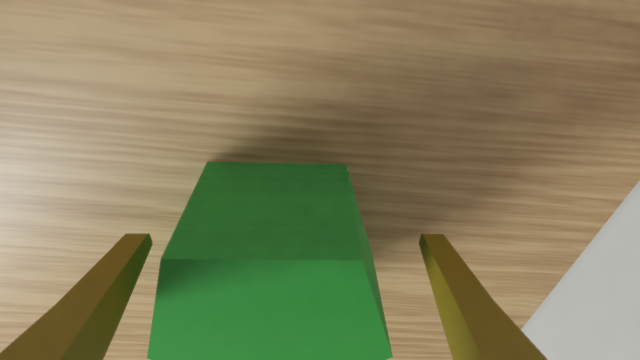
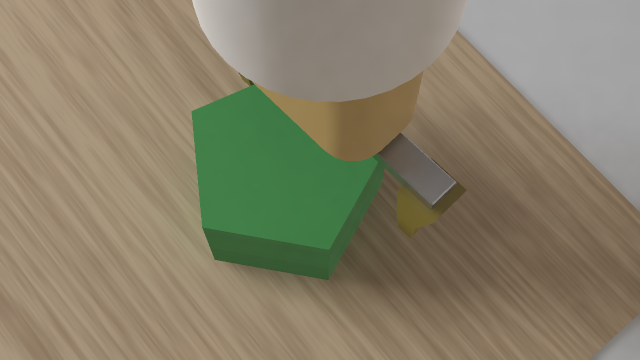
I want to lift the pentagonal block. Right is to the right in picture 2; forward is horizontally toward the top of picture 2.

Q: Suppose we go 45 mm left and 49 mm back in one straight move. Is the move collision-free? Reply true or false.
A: false
